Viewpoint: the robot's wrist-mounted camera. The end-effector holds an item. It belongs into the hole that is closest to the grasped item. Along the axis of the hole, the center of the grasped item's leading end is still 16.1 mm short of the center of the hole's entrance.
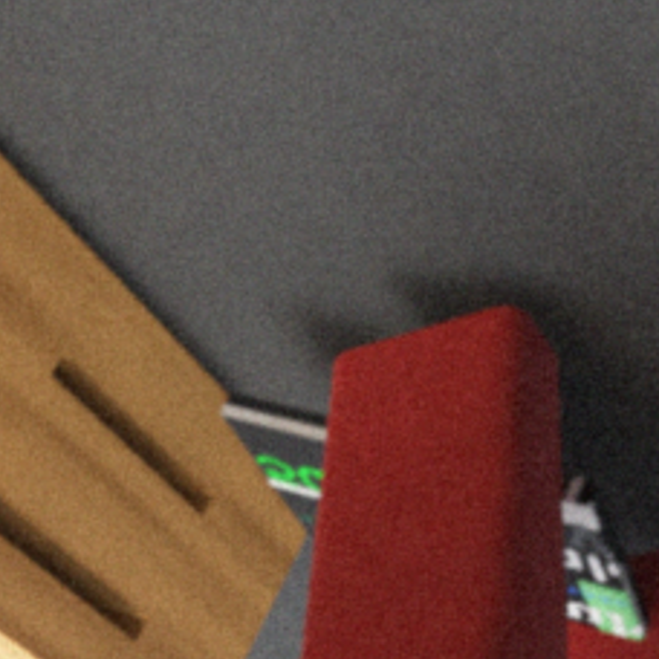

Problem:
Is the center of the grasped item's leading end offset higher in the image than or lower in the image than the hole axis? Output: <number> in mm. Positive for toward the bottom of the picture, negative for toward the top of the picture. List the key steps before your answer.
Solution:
Leading end at (275, 474), hole at (137, 438)
Gap along the axis ≈ 16.1 mm
Pushed straight in, it lands at (142, 449)
Its miss has a component of 9.9 px toward the bottom of the picture
Scale that way ≈ 11.05 px/mm
Offset = 9.9 / 11.05 = 0.9 mm
So: 0.9

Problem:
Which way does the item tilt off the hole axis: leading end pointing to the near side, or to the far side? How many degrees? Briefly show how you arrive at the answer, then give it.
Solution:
If it were straight, the item would be seen about 50° from end-on
It's seen about 60° from end-on
Its rear end leans 60 - 50 = 10° to the far side, so its leading end points to the near side
So: near side, 10 degrees

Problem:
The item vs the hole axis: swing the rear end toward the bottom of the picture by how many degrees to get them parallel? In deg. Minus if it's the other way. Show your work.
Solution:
Leading end at (275, 474)
30 mm back along its center line: (600, 561)
If it were straight, that would be at (577, 530)
The difference has a component of 27.7 px toward the bottom of the picture
At about 13.17 px/mm, that's 27.7 / 13.17 = 2.1 mm
Its rear end leans asin(2.1 / 30) = 4° that way, so its leading end points toward the top of the picture
So: -4

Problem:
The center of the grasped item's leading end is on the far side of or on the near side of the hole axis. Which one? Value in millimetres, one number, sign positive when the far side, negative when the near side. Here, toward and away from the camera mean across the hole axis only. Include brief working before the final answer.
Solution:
Leading end at (275, 474), hole at (137, 438)
Gap along the axis ≈ 16.1 mm
Pushed straight in, it lands at (142, 449)
Its miss has a component of 6.8 px to the far side
Scale that way ≈ 7.89 px/mm
Offset = 6.8 / 7.89 = 0.9 mm
So: 0.9

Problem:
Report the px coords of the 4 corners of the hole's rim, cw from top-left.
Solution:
(65, 351), (214, 495), (202, 517), (50, 375)

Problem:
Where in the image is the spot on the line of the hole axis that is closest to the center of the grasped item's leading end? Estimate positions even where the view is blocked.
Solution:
(271, 463)

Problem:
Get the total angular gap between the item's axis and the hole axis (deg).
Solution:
11 degrees
